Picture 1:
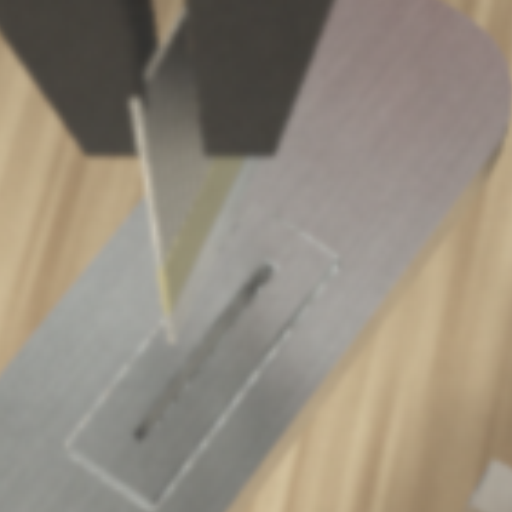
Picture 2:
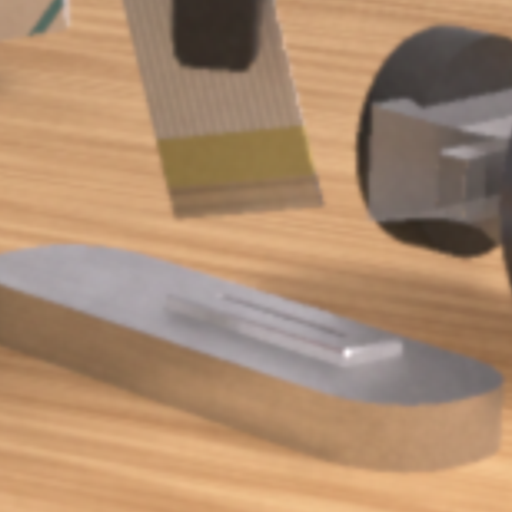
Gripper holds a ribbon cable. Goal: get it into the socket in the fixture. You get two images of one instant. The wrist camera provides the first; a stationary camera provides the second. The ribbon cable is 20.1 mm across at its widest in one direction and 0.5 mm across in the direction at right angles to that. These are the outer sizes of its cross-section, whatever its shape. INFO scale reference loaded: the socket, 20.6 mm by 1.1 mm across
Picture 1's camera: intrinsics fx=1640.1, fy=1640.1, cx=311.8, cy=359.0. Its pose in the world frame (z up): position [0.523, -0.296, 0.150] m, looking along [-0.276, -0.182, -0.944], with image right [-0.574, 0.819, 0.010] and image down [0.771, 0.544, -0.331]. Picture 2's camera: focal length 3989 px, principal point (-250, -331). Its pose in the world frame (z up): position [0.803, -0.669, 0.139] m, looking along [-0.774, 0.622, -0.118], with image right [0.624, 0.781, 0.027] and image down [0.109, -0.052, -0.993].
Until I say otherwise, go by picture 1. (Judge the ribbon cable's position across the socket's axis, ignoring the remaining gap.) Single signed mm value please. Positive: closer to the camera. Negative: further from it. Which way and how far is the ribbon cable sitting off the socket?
-4.5
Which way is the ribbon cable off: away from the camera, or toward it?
away
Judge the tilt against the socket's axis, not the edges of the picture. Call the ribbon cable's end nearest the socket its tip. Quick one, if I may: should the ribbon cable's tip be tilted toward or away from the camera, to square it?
Away
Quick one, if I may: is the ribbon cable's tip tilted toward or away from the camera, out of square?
Toward
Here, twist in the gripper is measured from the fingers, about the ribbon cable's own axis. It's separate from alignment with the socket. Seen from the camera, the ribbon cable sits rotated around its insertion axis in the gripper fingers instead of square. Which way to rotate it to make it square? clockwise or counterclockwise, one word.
counterclockwise
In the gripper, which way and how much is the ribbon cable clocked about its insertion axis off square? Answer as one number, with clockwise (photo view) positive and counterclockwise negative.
19°
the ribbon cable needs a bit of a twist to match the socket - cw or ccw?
cw
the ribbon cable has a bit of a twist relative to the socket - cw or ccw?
ccw
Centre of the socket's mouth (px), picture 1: (204, 349)
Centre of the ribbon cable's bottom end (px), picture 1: (214, 251)
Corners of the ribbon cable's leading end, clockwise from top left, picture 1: (250, 168), (256, 170), (175, 340), (169, 339)
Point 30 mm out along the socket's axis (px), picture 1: (183, 212)
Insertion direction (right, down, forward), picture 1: [-0.01, 0.33, 0.94]
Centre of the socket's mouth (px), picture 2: (282, 314)
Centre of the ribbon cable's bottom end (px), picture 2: (248, 212)
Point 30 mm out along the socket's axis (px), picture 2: (293, 66)
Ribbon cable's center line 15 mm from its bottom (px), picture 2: (219, 91)
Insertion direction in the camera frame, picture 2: [-0.03, 0.99, 0.12]
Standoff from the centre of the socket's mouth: 11.6 mm
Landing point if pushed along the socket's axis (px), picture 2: (244, 307)
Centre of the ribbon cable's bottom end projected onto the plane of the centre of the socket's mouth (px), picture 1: (220, 301)
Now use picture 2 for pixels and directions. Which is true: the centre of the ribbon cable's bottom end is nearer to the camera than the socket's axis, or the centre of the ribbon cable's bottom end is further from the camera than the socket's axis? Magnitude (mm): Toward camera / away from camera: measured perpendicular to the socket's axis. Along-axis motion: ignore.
Further, 2.0 mm
